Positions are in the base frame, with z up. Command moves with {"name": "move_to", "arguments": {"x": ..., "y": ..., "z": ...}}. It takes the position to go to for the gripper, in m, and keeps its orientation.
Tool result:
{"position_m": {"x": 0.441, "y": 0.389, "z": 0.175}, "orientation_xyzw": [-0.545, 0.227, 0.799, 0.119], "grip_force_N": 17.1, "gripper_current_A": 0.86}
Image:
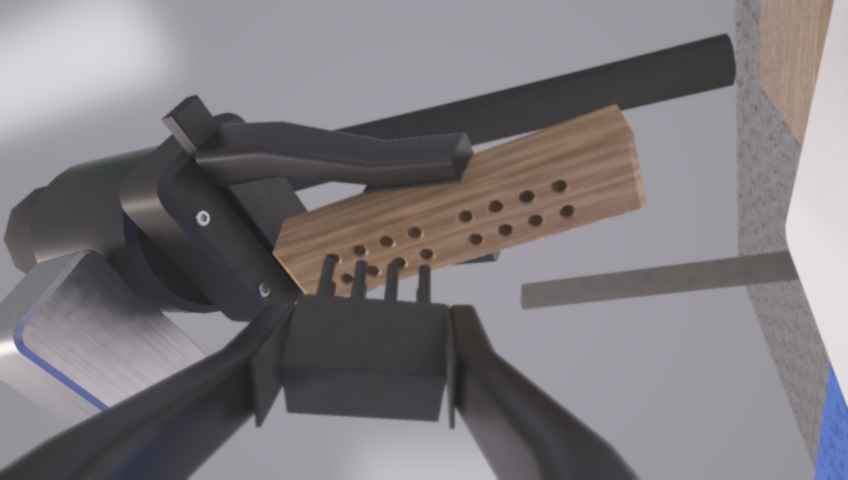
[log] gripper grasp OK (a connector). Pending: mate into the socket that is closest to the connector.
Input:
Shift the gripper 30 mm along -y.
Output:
{"name": "move_to", "arguments": {"x": 0.441, "y": 0.359, "z": 0.175}}
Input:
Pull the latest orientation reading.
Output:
[-0.545, 0.227, 0.799, 0.119]
